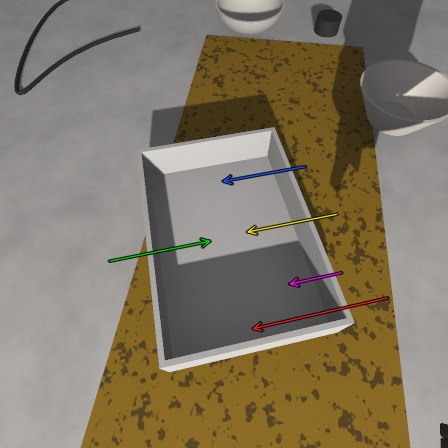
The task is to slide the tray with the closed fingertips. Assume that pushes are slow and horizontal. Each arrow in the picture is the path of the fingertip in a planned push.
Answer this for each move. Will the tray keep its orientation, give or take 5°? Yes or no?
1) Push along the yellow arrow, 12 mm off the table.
Yes
